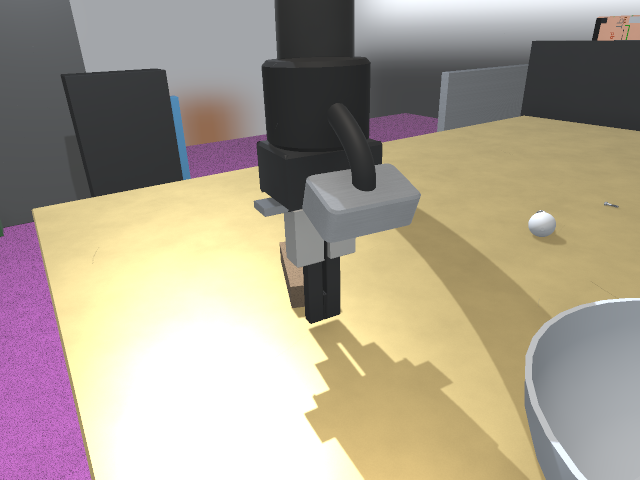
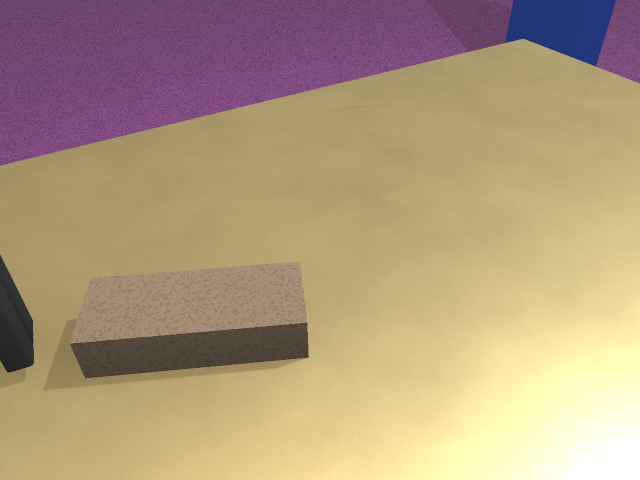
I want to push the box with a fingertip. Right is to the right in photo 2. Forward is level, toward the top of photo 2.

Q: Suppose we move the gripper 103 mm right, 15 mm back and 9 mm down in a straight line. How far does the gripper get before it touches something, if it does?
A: About 21 mm
